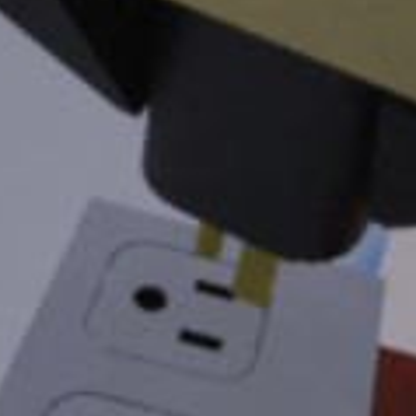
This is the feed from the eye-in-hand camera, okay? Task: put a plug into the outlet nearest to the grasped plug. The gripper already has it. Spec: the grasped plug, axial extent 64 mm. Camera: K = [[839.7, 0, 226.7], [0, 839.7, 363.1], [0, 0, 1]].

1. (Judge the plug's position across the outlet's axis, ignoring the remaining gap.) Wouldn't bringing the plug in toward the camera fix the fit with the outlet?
Yes
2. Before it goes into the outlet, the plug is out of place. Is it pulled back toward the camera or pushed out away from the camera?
Pushed out
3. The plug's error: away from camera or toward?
Away from the camera.
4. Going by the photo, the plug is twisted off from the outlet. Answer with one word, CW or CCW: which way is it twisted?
CW
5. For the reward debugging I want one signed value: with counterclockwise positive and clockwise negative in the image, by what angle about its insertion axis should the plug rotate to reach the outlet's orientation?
14°
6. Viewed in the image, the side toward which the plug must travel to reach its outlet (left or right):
Left
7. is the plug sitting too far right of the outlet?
yes
